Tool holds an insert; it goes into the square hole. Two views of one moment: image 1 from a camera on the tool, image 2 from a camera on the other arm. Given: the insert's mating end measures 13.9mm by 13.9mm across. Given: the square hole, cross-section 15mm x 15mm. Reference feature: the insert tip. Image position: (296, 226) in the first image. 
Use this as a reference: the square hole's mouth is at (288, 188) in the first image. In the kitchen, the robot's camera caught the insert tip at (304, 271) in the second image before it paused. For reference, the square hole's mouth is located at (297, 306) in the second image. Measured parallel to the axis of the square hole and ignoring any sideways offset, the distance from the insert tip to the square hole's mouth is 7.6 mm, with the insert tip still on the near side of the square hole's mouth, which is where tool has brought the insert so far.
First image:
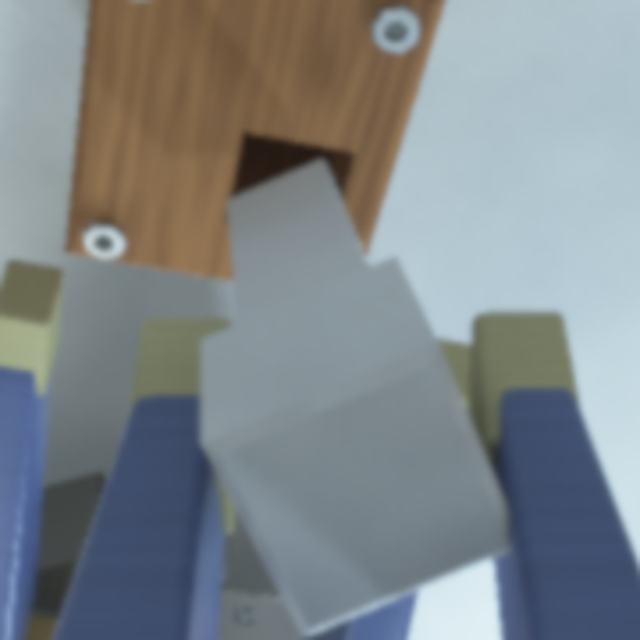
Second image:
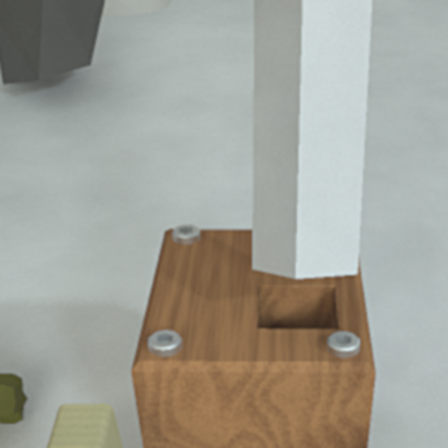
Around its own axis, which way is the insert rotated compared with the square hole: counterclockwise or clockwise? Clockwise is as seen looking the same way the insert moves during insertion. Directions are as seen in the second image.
Counterclockwise

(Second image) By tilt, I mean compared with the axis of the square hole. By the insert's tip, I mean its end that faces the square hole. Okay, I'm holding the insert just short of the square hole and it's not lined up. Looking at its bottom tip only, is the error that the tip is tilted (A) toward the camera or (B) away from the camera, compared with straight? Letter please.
A

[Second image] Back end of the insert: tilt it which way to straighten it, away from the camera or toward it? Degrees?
Toward the camera, 22°

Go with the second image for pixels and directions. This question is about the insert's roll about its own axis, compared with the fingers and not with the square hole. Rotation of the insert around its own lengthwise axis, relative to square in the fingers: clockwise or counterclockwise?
Counterclockwise
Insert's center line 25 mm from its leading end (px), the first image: (312, 286)
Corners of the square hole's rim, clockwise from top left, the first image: (243, 132), (354, 153), (330, 240), (225, 221)
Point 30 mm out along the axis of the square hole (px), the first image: (283, 337)
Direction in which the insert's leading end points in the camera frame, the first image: [-0.12, -0.39, 0.91]
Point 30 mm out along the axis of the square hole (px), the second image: (300, 149)
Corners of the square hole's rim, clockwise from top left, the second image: (258, 285), (334, 286), (338, 328), (256, 328)
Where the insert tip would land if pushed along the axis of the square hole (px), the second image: (303, 307)
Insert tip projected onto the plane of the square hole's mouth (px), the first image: (297, 191)

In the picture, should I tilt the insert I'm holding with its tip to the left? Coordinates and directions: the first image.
No
